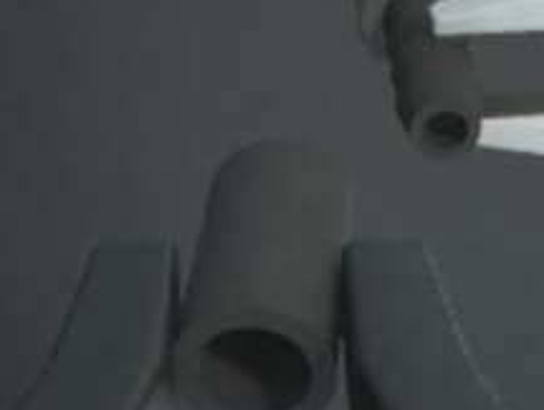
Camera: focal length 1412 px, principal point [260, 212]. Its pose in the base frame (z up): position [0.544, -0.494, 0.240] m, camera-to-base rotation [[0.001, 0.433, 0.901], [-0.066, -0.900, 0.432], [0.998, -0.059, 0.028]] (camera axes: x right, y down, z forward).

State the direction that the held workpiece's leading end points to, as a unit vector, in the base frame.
[0.49, 0.86, 0.15]

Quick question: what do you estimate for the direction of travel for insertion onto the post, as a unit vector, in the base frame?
[0.50, 0.86, 0.06]

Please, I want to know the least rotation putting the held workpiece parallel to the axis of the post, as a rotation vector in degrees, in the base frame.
[-5, 3, 0]

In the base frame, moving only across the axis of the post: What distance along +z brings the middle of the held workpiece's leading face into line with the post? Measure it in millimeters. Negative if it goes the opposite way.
19.3

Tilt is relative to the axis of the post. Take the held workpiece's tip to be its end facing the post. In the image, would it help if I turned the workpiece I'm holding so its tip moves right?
No

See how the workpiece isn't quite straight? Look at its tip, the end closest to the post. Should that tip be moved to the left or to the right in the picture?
Left
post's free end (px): [445, 130]
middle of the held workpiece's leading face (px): [280, 198]
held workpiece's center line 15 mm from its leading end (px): [267, 280]
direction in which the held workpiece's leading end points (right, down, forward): [0.10, -0.57, 0.82]
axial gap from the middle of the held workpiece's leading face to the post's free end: 11.0 mm
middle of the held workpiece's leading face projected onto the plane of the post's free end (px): [279, 146]
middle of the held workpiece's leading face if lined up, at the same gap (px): [456, 182]
